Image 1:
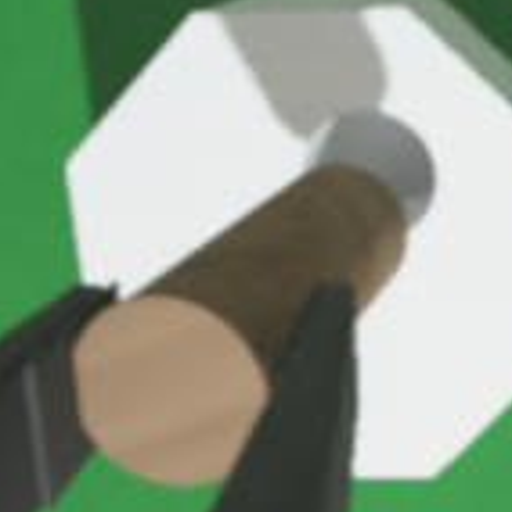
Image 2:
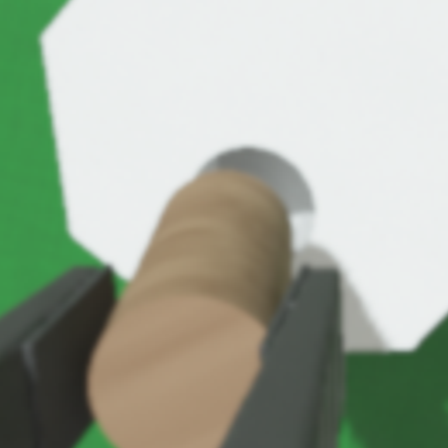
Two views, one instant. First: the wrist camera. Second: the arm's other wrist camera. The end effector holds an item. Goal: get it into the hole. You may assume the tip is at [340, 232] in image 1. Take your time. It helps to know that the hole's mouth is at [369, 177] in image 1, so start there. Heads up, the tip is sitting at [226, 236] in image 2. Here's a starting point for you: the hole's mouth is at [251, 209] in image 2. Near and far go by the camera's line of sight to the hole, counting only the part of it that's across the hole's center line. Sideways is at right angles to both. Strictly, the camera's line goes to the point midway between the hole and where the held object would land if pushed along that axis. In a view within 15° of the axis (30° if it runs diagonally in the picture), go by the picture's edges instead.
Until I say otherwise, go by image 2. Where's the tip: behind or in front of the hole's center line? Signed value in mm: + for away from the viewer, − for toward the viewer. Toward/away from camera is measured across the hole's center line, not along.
-2

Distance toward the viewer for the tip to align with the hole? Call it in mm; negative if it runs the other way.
-2

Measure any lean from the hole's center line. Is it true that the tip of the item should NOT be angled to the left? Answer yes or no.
yes

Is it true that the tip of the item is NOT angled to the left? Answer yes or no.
no

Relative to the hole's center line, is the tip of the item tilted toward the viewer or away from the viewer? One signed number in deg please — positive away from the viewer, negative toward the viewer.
4
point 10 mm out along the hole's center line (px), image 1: [359, 190]
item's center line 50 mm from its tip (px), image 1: [219, 345]
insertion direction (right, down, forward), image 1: [0.04, -0.33, 0.94]
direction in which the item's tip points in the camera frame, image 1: [0.14, -0.33, 0.93]
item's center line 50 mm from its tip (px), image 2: [200, 343]
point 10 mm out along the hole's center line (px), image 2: [242, 223]
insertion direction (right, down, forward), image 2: [-0.04, -0.32, 0.94]
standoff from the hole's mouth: 27 mm
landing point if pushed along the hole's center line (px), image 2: [251, 195]
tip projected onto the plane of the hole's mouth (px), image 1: [368, 191]
